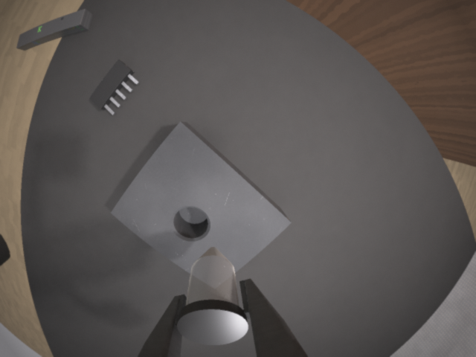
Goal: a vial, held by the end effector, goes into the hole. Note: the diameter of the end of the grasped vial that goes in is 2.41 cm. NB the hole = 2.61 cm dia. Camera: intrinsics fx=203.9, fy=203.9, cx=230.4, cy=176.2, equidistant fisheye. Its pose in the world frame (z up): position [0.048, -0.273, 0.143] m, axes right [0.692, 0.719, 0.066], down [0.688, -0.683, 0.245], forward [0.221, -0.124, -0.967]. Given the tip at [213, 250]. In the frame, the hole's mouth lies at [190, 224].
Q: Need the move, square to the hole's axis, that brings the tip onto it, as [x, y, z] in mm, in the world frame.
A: [-16.6, -7.3, 0.0]
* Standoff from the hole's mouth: 24.0 mm
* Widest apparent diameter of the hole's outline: 35 px
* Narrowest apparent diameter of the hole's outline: 31 px
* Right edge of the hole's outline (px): [207, 227]
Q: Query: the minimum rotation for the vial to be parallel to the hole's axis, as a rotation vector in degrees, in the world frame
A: [0, 0, 0]
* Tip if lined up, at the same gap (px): [186, 241]
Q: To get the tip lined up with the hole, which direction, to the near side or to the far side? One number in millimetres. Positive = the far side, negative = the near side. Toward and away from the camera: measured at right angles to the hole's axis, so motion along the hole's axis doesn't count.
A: -4.0
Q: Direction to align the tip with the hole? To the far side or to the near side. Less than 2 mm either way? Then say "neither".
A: Near side
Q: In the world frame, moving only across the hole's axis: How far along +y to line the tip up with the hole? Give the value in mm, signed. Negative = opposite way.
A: -7.3
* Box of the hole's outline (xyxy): [173, 208, 208, 239]
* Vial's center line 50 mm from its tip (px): [212, 312]
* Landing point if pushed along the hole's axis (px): [213, 232]
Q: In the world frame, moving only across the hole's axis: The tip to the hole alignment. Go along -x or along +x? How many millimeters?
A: -x, 16.6 mm
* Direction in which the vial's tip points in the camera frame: [-0.07, -0.24, 0.97]
